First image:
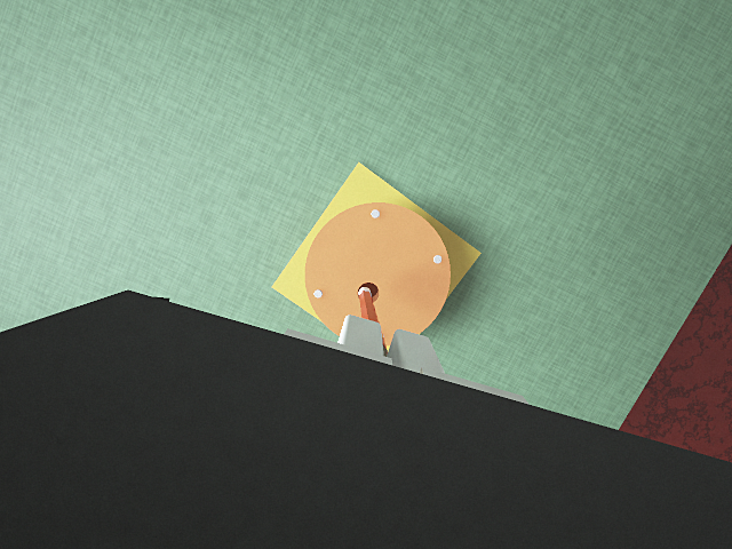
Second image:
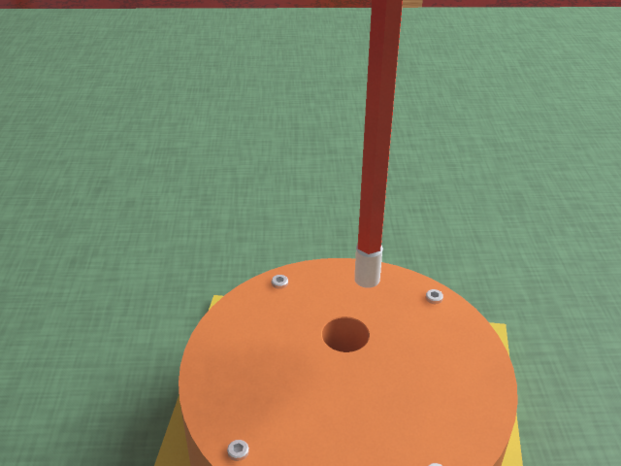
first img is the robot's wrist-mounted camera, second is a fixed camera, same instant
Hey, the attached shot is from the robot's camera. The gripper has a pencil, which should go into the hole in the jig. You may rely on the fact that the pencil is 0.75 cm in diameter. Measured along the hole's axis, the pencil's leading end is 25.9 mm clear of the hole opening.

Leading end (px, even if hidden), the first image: (364, 292)
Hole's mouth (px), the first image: (368, 293)
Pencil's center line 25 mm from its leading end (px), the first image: (366, 299)
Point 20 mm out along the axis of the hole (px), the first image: (369, 299)
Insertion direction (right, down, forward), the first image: [-0.02, -0.14, 0.99]
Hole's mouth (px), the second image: (345, 333)
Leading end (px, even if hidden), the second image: (366, 281)
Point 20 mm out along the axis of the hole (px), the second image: (348, 288)
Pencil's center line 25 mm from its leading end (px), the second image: (371, 215)
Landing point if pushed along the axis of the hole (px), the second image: (362, 342)
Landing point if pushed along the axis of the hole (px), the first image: (364, 285)

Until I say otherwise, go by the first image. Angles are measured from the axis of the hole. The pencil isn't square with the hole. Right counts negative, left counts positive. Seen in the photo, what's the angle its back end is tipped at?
-2°

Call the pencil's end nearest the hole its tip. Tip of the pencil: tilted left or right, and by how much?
Left by 2°

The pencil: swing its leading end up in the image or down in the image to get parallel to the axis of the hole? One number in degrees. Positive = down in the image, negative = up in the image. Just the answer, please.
-2

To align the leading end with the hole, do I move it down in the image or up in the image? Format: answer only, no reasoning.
Down

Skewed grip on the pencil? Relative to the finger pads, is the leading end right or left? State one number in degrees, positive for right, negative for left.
-2

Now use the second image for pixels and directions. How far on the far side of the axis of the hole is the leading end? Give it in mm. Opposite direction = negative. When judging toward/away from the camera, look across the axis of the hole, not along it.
-2.9

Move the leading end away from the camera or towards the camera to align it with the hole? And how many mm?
2.9 mm away
